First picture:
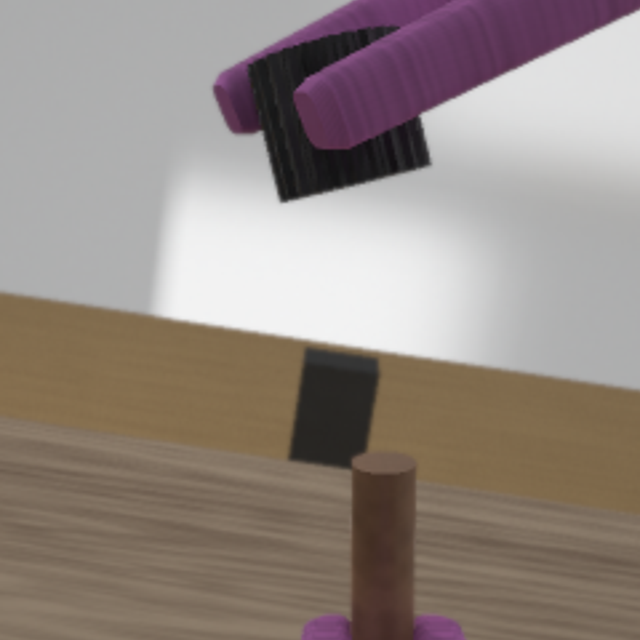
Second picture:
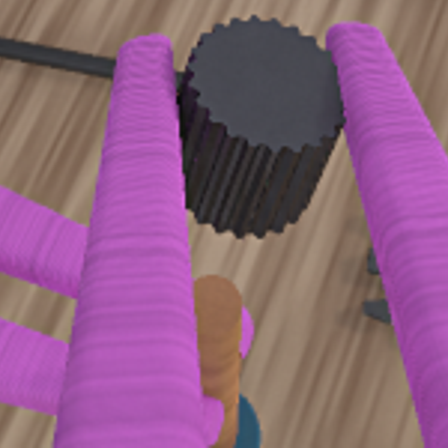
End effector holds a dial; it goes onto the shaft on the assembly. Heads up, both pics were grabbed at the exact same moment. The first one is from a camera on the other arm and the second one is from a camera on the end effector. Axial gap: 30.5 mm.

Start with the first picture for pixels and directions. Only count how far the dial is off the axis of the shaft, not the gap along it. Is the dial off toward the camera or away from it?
away
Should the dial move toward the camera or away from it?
toward
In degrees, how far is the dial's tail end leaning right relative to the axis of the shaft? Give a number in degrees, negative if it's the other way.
-14
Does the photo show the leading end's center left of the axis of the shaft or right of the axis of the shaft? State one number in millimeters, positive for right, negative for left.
-3.3
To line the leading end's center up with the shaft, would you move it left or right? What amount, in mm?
right, 3.3 mm
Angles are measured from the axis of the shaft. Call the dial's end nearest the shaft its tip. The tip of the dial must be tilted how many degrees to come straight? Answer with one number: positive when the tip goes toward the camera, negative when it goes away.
-7°
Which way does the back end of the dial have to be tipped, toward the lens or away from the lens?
Toward the lens
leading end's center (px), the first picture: (355, 184)
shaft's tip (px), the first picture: (384, 462)
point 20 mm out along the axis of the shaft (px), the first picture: (385, 285)
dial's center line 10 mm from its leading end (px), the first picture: (333, 90)
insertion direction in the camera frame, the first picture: [0.01, 0.97, 0.25]
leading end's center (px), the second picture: (236, 168)
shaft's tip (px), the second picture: (212, 304)
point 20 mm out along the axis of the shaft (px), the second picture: (212, 234)
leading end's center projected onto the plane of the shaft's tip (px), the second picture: (232, 284)
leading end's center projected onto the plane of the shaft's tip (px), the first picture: (354, 458)
